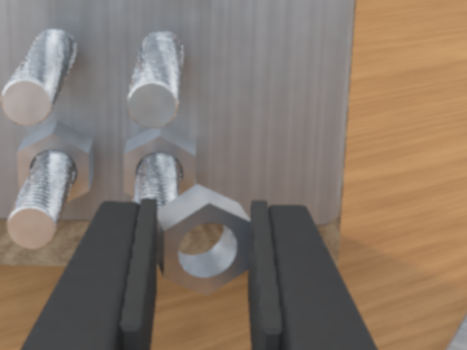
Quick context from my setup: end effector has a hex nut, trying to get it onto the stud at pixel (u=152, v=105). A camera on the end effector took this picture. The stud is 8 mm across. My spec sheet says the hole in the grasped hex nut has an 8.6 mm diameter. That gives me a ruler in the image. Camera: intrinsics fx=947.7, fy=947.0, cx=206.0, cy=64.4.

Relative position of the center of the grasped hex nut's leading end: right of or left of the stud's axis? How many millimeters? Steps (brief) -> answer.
Leading end at (196, 229), stud at (152, 105)
Gap along the axis ≈ 8.0 mm
Pushed straight on, it lands at (197, 205)
Its miss has a component of 54.3 px right
Scale that way ≈ 6.48 px/mm
Offset = 54.3 / 6.48 = 8.4 mm
Final answer: 8.4 mm right

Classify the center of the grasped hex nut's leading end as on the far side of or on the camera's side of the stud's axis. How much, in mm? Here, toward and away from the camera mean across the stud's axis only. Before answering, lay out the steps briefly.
Leading end at (196, 229), stud at (152, 105)
Gap along the axis ≈ 8.0 mm
Pushed straight on, it lands at (197, 205)
Its miss has a component of 95.0 px away from the camera
Scale that way ≈ 5.98 px/mm
Offset = 95.0 / 5.98 = 15.9 mm
Final answer: 15.9 mm to the far side

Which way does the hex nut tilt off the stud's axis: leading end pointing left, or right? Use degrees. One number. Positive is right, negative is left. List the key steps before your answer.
Leading end at (196, 229)
10 mm back along its center line: (213, 260)
If it were straight, that would be at (195, 262)
The difference has a component of 18.6 px right
At about 7.19 px/mm, that's 18.6 / 7.19 = 2.6 mm
Its back end leans asin(2.6 / 10) = 15° that way, so its leading end points left
Final answer: -15

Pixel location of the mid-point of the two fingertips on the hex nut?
(203, 245)
